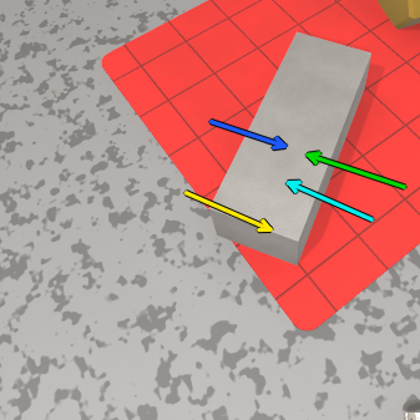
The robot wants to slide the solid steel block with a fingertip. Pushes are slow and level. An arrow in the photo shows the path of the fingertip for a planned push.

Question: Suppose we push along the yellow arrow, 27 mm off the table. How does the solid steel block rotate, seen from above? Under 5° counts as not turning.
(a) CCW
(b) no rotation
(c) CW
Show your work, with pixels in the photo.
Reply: The push goes from [186, 192] to [270, 229].
In the photo, it goes mostly right.
The center of mass is at [297, 140].
The push's line passes below the center of mass.
Pushing right, below the center of mass, turns it counterclockwise.
Answer: a
